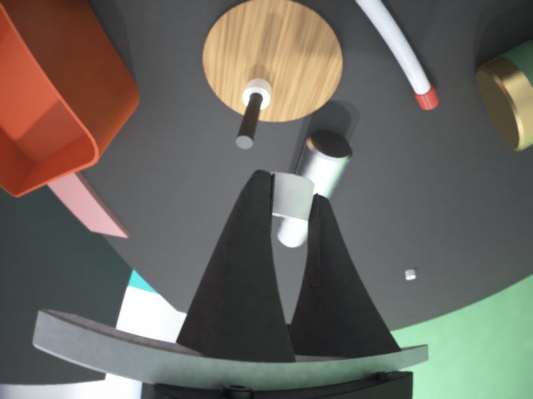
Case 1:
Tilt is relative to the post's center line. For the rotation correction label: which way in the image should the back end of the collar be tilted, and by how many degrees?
Right, 4°
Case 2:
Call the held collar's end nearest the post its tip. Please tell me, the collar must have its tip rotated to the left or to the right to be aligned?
To the left.
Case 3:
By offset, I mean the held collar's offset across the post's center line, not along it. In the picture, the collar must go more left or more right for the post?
More left
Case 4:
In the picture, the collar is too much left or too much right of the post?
Too much right
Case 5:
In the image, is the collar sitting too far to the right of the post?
Yes
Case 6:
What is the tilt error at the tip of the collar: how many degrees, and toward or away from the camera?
32° toward the camera
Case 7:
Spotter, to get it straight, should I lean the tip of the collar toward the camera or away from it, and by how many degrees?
Away from the camera, 32°
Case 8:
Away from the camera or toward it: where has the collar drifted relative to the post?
Toward it
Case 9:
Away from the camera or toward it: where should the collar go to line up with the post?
Away from it
